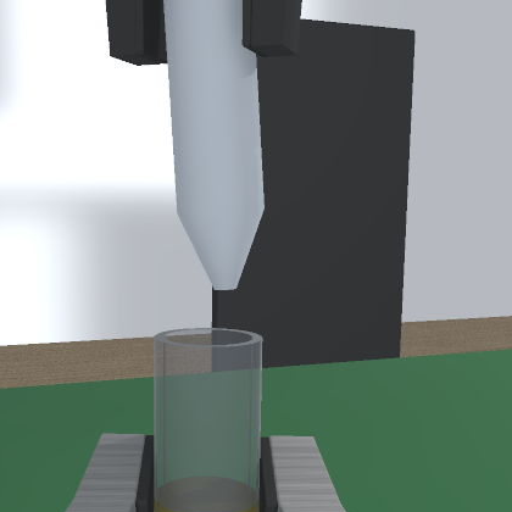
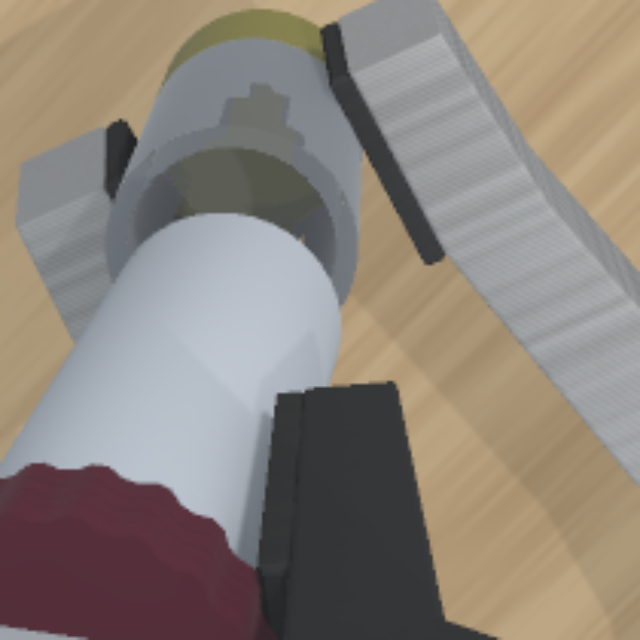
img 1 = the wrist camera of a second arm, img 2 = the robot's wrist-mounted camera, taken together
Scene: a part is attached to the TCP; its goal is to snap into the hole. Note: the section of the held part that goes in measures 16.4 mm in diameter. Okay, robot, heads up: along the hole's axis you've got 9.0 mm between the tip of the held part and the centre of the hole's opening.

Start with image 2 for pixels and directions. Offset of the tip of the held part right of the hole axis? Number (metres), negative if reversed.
0.0020
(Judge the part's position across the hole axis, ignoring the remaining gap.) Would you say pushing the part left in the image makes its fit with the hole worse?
No
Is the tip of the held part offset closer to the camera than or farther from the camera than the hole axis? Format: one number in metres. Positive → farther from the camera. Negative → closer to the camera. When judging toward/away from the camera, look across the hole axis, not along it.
-0.0026
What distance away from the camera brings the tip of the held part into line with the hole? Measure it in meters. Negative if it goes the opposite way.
0.0026
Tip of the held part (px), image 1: [225, 289]
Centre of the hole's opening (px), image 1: [208, 336]
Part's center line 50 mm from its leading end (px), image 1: [209, 17]
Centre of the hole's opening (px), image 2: [231, 248]
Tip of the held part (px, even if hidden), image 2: [255, 258]
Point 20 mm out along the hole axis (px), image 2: [212, 335]
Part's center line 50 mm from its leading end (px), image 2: [126, 544]
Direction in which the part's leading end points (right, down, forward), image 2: [0.07, -0.22, 0.97]
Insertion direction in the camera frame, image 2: [-0.01, -0.23, 0.97]
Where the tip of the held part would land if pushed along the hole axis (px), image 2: [261, 222]
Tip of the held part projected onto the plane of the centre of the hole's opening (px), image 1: [224, 336]
